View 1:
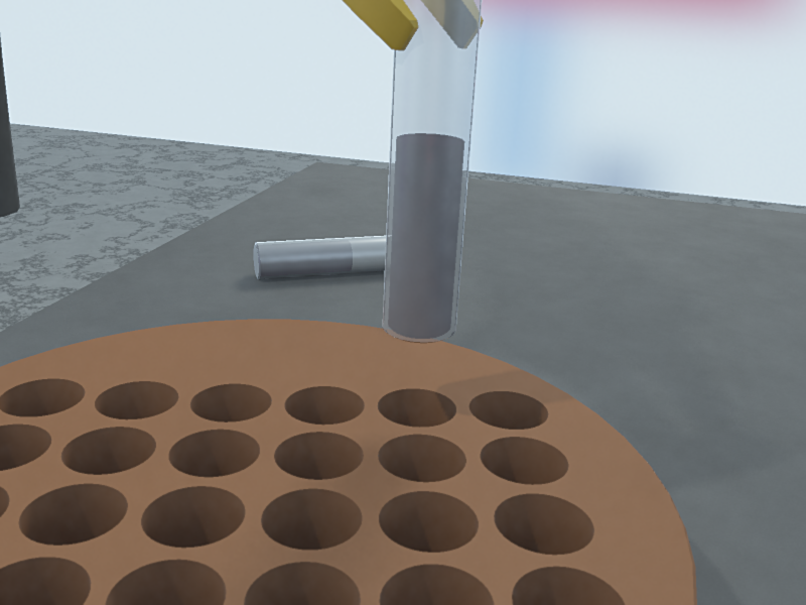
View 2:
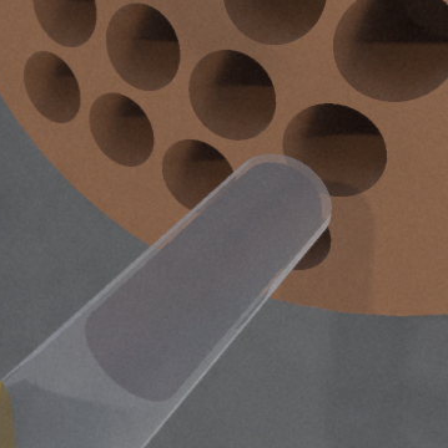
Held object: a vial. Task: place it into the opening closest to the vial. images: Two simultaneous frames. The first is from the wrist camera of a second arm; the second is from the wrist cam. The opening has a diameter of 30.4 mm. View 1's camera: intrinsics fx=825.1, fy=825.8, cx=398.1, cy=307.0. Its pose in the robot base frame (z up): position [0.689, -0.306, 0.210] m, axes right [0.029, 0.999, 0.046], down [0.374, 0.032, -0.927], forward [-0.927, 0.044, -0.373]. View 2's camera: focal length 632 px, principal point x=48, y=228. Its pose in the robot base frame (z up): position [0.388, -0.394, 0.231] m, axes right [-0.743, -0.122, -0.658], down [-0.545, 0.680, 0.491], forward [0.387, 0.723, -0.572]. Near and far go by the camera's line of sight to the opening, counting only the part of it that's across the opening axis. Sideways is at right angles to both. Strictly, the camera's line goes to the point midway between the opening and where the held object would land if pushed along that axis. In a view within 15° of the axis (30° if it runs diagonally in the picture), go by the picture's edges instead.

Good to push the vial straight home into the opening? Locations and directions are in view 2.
Yes. It's lined up and straight, so guide it straight in.
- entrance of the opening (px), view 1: x=417, y=407
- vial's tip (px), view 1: x=419, y=329
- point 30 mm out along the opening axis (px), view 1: x=421, y=335
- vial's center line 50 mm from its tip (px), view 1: x=427, y=196
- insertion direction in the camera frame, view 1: [-0.05, 0.93, 0.37]
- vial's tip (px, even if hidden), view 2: x=281, y=198
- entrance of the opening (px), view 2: x=331, y=151
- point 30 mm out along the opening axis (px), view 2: x=287, y=198
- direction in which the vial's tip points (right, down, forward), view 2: [0.66, -0.49, 0.57]
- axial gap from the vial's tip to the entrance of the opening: 32.8 mm
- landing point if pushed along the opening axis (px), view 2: x=330, y=147
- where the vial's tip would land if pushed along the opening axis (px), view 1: x=414, y=408
